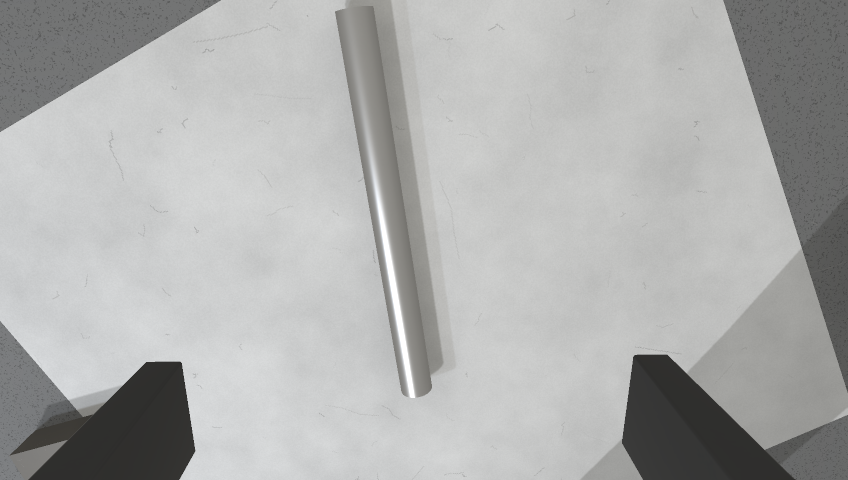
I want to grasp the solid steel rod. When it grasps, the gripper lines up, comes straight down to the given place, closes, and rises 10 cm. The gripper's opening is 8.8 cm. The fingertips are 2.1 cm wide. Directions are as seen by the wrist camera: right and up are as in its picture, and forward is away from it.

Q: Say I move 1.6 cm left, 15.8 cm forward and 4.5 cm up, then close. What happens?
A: It's held firmly, and lifts cleanly.

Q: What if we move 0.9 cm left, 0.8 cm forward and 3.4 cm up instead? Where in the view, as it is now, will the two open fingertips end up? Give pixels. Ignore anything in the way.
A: (162, 235) and (570, 231)

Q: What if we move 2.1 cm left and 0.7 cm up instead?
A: (81, 370) and (521, 364)

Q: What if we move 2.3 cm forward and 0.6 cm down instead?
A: (230, 402) and (592, 396)

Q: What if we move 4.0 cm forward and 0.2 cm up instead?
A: (254, 355) and (574, 351)
